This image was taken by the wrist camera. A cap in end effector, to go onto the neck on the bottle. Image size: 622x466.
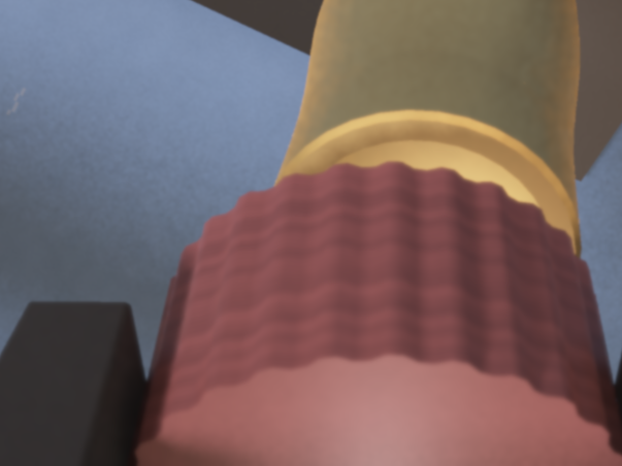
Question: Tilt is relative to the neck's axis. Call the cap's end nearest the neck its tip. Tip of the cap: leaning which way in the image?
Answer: Left
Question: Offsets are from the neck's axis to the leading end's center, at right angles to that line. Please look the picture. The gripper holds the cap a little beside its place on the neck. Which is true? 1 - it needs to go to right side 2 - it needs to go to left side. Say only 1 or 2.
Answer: 1
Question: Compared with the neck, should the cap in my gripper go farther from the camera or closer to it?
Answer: It should go closer to the camera.
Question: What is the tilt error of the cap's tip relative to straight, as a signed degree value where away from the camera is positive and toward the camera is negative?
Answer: -8°
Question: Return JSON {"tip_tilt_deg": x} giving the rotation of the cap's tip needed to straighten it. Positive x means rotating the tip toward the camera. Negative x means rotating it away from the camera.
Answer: {"tip_tilt_deg": -8}
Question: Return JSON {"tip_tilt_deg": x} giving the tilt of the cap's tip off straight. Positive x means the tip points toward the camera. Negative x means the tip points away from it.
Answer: {"tip_tilt_deg": 8}
